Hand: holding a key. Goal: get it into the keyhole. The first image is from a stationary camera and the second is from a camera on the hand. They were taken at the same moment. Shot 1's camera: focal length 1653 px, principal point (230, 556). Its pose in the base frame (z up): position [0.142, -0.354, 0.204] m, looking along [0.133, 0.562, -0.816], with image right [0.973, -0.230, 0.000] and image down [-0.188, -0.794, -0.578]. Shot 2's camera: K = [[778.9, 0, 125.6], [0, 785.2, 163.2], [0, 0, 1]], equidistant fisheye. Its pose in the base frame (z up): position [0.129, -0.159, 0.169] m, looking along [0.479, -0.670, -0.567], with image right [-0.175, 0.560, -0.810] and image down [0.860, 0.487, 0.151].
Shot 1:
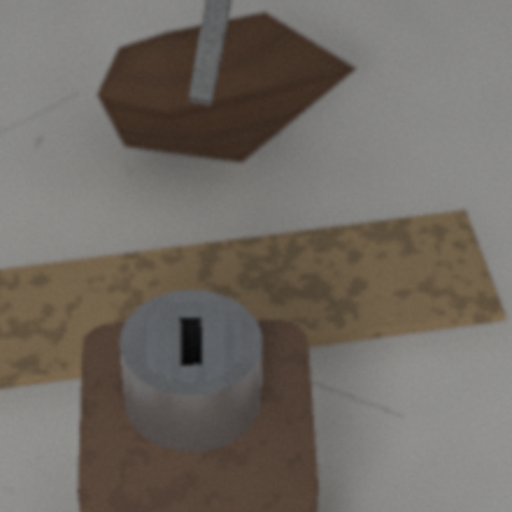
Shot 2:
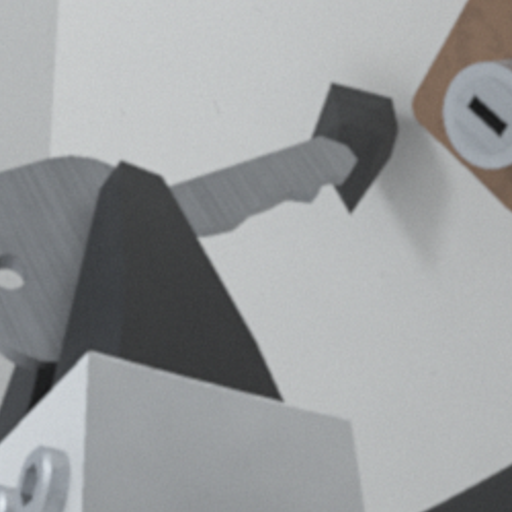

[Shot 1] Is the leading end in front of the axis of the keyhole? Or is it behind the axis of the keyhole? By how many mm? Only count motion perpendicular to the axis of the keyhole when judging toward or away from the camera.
0.2 mm behind
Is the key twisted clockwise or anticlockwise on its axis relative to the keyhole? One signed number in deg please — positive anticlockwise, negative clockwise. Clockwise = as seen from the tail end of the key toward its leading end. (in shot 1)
-10
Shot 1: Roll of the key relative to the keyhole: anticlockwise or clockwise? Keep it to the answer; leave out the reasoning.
clockwise
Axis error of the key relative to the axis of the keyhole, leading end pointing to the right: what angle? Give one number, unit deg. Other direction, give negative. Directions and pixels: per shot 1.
-9
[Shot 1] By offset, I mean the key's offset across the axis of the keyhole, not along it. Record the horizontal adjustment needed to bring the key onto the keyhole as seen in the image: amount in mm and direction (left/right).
1.9 mm left
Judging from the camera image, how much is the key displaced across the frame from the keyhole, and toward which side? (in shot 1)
1.9 mm toward the right
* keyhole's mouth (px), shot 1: (191, 341)
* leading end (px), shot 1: (202, 97)
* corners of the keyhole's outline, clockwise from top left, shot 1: (179, 317), (201, 317), (202, 365), (180, 365)
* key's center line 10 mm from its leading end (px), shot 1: (215, 21)
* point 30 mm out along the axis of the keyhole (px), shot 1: (186, 161)
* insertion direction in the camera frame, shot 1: [0.00, 0.58, 0.82]
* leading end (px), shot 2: (348, 158)
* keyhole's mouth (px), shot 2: (487, 115)
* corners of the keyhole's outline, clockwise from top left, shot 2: (474, 94), (508, 125), (500, 137), (466, 106)
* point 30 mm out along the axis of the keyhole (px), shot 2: (390, 137)
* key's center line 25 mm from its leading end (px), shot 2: (202, 211)
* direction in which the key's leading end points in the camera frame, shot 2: [0.85, -0.25, 0.46]
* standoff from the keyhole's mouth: 38.9 mm
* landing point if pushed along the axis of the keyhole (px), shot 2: (482, 125)
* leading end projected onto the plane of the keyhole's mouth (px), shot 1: (206, 339)
